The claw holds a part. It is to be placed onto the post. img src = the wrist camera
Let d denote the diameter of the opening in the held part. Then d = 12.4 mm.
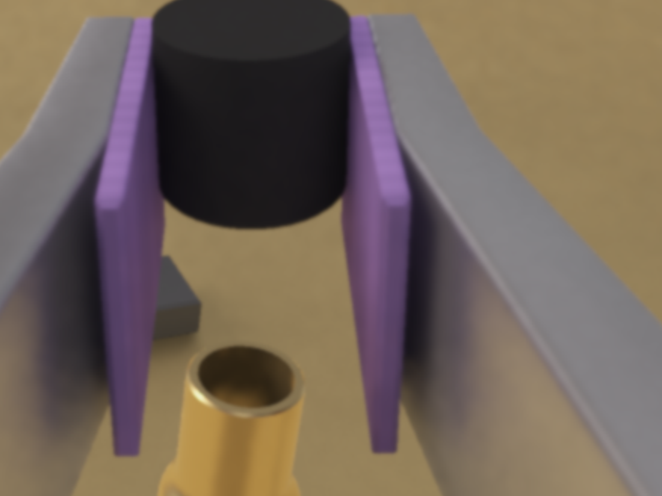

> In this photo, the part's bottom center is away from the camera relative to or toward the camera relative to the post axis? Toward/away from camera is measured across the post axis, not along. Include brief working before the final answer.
Bottom at (252, 182), post at (246, 375)
Gap along the axis ≈ 23.7 mm
Pushed straight on, it lands at (224, 399)
Its miss has a component of 26.0 px toward the camera
Scale that way ≈ 6.54 px/mm
Offset = 26.0 / 6.54 = 4.0 mm
So: Toward

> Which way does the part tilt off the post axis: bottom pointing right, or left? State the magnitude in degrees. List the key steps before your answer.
Bottom at (252, 182)
10 mm back along its center line: (251, 78)
If it were straight, that would be at (266, 78)
The difference has a component of 14.4 px left
At about 11.87 px/mm, that's 14.4 / 11.87 = 1.2 mm
Its top leans asin(1.2 / 10) = 7° that way, so its bottom points right
So: Right, 7°
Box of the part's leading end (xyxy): [158, 139, 346, 231]
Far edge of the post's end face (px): (250, 340)
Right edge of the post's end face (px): (305, 384)
